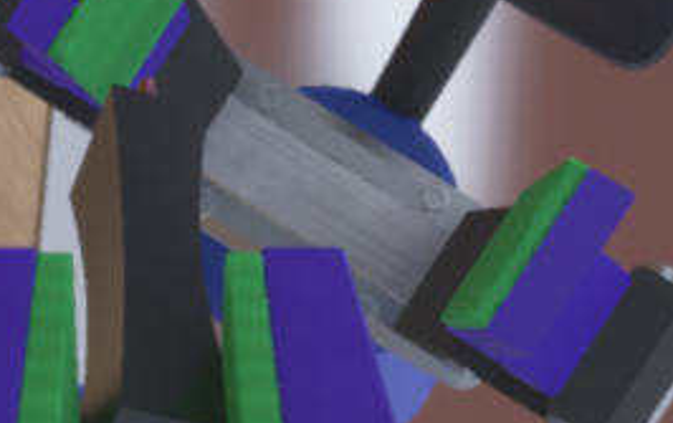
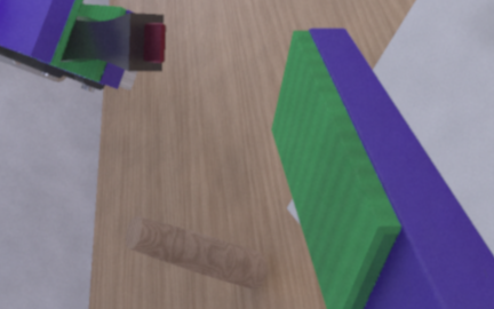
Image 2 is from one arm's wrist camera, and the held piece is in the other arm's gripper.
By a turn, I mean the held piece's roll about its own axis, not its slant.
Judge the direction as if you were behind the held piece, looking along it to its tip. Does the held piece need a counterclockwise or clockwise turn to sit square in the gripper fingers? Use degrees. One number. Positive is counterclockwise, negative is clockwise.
19
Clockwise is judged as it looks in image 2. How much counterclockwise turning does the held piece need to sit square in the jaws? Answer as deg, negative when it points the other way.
-19
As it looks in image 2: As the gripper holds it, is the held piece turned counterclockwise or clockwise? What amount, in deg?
Counterclockwise, 19°
